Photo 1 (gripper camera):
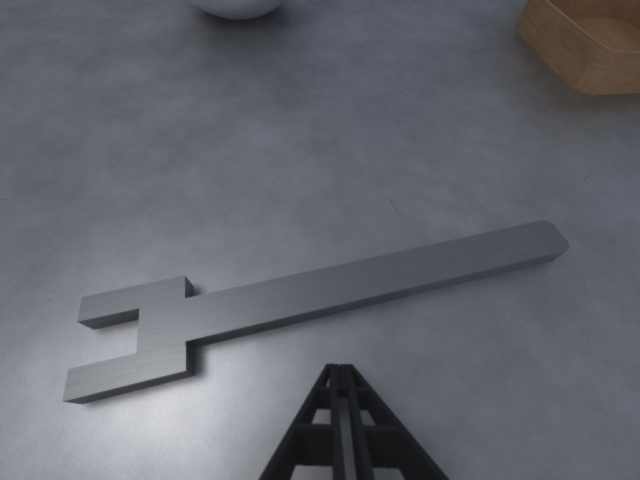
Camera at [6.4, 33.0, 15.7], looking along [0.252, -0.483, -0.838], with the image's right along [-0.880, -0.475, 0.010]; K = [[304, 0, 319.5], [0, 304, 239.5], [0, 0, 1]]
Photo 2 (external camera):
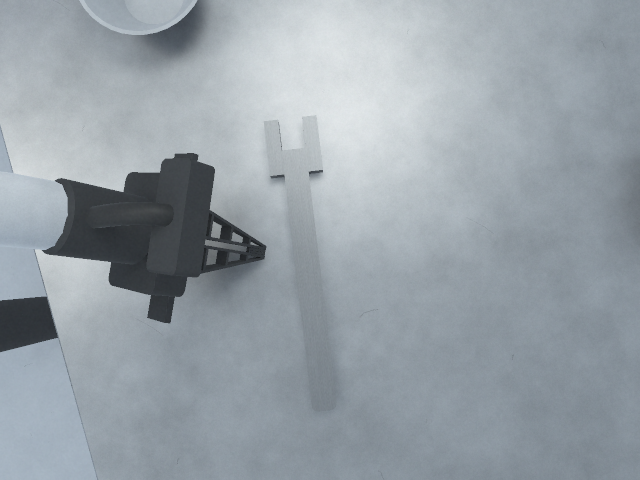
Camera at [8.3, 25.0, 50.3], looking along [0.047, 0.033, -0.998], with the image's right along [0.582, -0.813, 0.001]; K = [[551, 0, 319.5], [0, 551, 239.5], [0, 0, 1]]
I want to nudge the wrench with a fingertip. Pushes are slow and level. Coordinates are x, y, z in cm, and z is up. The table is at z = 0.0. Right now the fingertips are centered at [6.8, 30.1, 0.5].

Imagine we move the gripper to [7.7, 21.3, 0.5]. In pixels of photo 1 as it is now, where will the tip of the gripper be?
[389, 226]

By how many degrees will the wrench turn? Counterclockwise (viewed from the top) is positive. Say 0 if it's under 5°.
19
